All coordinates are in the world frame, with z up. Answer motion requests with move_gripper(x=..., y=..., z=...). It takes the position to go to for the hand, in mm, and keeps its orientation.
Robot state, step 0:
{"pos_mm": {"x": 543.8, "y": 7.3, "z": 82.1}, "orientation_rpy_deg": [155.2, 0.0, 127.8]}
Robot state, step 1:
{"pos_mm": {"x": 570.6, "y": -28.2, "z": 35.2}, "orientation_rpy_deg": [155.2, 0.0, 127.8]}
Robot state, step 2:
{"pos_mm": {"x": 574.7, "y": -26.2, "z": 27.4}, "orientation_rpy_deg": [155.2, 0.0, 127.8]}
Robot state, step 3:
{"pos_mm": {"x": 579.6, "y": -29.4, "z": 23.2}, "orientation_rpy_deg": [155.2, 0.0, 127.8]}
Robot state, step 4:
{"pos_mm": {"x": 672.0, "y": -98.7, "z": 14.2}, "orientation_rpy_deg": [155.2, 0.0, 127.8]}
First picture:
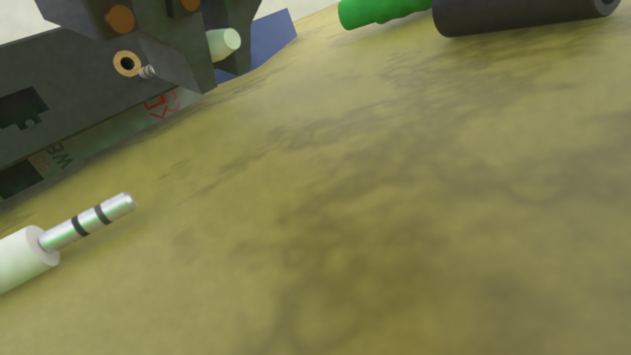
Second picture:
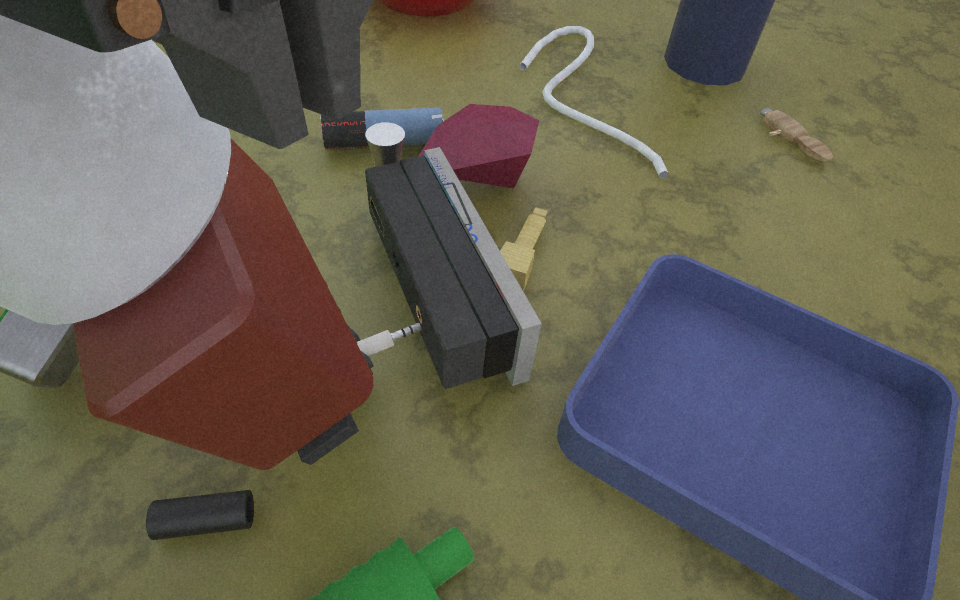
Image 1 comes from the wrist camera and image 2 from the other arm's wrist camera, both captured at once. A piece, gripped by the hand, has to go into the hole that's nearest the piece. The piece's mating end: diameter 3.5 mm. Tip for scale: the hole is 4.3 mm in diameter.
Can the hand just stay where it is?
move_gripper(x=672.0, y=-98.7, z=14.2)
